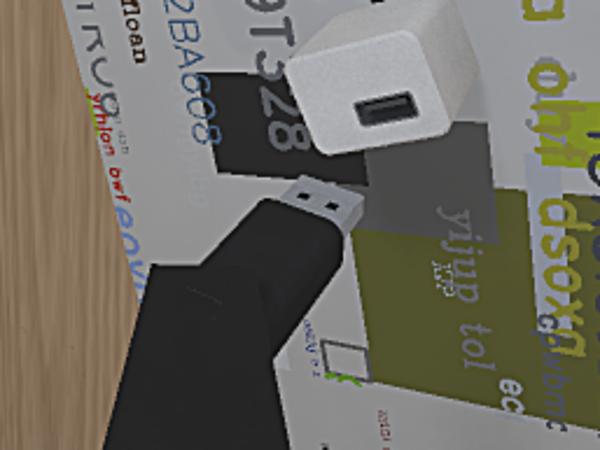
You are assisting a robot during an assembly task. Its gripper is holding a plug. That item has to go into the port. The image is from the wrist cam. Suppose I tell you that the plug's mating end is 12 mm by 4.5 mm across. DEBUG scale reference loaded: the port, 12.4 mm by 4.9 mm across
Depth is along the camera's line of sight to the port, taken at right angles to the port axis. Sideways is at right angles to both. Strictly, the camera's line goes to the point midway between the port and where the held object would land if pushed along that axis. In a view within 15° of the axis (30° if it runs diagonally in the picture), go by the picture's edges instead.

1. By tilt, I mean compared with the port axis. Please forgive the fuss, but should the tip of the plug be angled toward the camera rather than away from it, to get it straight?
No

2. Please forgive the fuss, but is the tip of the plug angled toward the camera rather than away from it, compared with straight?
Yes

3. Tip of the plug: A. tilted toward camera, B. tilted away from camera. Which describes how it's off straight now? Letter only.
A

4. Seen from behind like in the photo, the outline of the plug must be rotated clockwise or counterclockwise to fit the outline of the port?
counterclockwise

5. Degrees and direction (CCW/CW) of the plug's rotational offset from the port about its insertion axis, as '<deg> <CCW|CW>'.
26 CW

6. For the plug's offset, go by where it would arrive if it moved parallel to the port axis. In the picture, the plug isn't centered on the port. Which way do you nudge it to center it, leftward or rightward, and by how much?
Leftward, 0.9 mm

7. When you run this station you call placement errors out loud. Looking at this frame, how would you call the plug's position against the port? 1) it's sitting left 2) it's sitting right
2

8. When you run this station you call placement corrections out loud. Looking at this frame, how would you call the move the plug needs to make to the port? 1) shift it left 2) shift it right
1

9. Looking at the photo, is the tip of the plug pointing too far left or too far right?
It's pointing too far right.

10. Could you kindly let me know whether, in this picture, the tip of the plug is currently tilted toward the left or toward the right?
The tip is tilted toward the right.

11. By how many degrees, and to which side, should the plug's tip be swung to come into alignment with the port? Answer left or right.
3 degrees, left

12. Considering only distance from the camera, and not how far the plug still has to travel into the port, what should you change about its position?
Move it farther from the camera

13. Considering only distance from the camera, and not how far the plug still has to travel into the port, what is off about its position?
It is too close to the camera
